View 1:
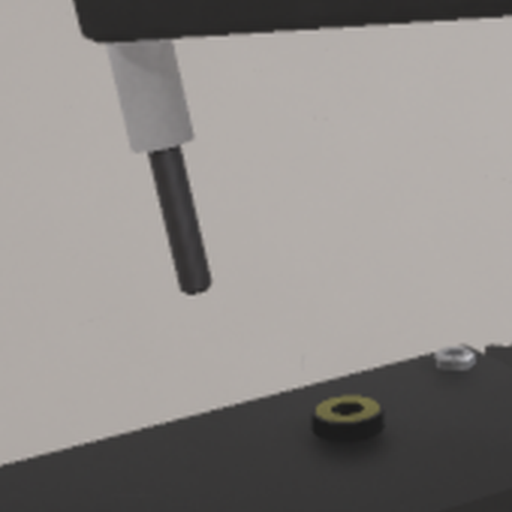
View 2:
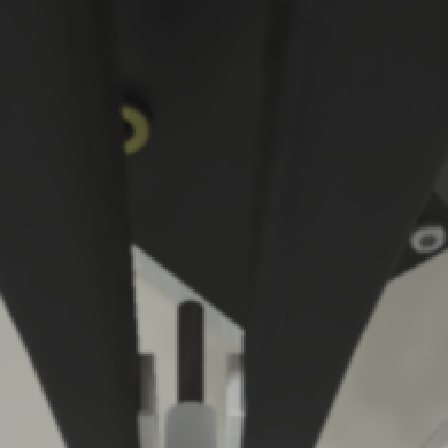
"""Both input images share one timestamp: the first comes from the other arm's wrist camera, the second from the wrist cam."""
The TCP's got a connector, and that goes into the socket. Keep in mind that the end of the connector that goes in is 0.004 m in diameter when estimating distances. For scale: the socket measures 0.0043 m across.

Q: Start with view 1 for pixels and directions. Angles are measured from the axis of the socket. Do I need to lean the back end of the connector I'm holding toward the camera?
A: Yes.
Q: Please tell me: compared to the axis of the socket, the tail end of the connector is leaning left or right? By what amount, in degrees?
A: left, 8 deg
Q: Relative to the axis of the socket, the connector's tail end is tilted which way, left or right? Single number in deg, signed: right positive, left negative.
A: -8
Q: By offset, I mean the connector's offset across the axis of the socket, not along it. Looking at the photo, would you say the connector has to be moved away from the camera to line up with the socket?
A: Yes
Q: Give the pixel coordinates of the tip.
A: [197, 291]
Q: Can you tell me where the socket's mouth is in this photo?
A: [347, 408]
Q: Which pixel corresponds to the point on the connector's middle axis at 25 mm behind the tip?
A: [149, 84]
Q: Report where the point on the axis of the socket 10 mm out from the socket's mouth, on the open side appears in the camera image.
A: [343, 335]
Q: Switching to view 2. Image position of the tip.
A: [190, 304]
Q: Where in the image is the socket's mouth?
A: [119, 130]
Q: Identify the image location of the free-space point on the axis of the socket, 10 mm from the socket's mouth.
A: [119, 180]
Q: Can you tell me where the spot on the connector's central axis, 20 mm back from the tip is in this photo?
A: [190, 427]
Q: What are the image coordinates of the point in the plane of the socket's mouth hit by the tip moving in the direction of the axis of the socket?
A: [187, 211]
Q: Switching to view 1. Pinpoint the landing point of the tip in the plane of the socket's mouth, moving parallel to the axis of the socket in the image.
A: [210, 435]
